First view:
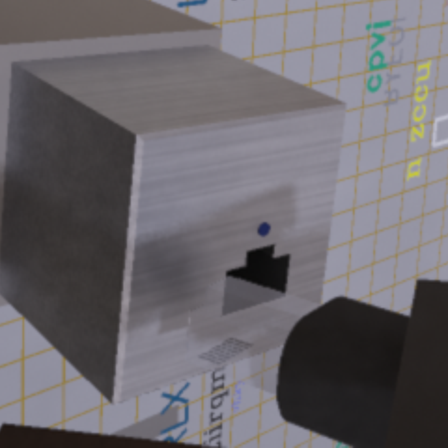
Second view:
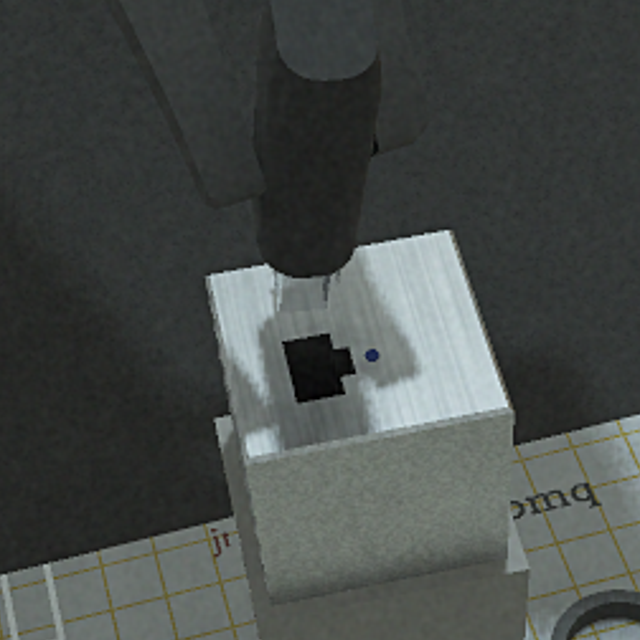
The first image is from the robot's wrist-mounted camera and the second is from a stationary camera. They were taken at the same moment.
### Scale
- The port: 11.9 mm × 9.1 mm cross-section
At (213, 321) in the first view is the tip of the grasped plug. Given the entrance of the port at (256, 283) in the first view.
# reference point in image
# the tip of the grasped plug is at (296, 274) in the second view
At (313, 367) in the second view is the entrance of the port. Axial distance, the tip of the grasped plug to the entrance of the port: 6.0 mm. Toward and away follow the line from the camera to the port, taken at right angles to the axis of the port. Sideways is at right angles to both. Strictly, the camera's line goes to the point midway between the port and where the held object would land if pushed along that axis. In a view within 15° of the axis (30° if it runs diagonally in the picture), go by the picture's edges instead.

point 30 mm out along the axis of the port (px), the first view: (412, 389)
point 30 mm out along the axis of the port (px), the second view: (294, 204)

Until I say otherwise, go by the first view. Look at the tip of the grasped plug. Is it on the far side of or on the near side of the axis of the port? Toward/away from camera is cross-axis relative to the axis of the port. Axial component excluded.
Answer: near side

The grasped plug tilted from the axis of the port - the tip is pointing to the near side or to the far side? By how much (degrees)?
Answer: near side, 11 deg
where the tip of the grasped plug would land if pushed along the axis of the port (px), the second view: (300, 305)
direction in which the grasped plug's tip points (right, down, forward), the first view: [-0.85, -0.11, 0.52]
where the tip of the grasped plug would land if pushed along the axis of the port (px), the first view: (186, 301)
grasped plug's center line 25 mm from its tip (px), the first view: (386, 380)

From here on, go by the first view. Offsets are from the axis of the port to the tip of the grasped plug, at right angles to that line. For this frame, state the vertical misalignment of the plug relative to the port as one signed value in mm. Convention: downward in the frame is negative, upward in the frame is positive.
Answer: -7.4 mm

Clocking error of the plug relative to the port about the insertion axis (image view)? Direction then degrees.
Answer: CW 3 deg

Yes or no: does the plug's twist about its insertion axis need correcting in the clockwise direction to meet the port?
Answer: No
